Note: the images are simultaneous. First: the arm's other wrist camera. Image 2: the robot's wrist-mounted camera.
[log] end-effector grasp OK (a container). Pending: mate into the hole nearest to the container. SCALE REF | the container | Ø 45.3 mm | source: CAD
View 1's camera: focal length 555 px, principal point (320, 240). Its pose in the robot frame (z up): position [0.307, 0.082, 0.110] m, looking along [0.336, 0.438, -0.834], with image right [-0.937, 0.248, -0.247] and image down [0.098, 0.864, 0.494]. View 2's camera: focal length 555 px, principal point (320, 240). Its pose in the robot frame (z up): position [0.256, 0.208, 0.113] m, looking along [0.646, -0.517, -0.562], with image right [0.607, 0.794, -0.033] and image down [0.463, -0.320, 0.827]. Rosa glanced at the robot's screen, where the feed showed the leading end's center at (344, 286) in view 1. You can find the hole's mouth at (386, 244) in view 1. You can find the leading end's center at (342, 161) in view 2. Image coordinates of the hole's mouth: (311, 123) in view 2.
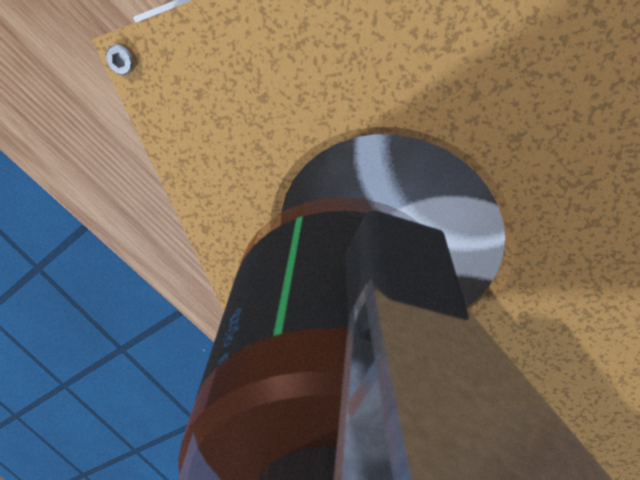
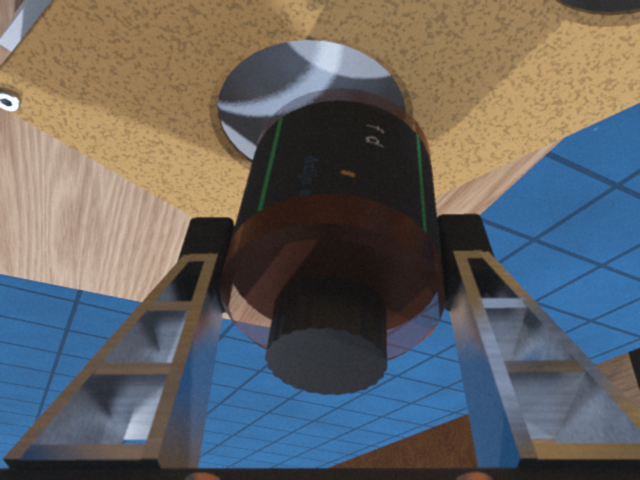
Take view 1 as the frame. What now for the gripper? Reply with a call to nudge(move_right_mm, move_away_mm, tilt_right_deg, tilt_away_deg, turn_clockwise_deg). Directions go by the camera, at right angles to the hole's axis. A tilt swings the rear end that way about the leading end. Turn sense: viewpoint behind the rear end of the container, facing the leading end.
nudge(5.8, -7.7, -11, 1, 0)
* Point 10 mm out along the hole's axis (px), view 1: (379, 269)
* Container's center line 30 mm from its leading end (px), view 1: (339, 392)
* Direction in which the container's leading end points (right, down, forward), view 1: [0.06, -0.53, 0.85]
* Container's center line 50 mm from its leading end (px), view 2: (329, 314)
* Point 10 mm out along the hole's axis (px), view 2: (309, 151)
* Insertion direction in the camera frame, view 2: [0.03, -0.83, 0.56]
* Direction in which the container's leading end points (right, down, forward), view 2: [0.08, -0.71, 0.70]
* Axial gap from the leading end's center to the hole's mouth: 9 mm
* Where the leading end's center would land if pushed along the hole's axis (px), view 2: (343, 136)
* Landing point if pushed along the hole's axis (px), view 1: (352, 263)
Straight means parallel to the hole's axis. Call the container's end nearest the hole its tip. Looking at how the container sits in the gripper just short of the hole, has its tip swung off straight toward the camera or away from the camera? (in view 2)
Its tip has swung 10° away from the camera.
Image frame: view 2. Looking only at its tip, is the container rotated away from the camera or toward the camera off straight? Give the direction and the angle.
Away from the camera, 10°
